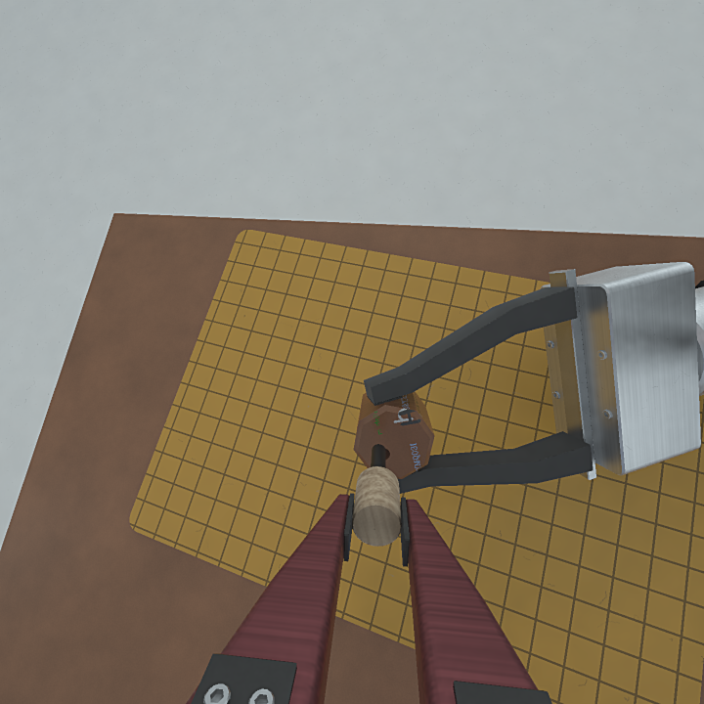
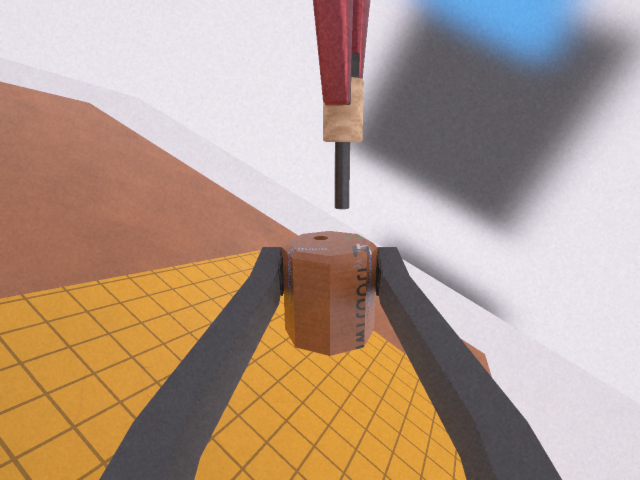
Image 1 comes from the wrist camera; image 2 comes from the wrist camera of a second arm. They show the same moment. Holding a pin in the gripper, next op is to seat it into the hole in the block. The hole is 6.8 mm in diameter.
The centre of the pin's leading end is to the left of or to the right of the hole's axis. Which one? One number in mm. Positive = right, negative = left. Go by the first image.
-2.3
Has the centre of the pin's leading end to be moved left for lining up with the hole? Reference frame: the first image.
No
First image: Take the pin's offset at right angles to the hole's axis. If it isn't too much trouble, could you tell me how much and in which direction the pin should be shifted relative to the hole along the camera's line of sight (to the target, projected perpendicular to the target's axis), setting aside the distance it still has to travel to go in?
9.2 mm away from the camera
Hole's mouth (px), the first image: (383, 454)
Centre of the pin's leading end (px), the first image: (378, 450)
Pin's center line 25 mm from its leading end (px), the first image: (377, 479)
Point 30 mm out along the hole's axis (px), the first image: (383, 487)
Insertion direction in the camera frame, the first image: [0.09, -0.23, 0.97]
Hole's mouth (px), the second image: (320, 238)
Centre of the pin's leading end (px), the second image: (341, 207)
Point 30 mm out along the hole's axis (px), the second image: (320, 171)
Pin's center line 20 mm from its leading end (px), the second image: (342, 162)
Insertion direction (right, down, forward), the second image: [0.00, 0.96, 0.28]
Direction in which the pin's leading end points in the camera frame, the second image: [0.00, 0.96, 0.28]
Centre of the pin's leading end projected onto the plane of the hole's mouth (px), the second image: (341, 237)
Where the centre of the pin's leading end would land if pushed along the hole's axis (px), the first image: (379, 437)
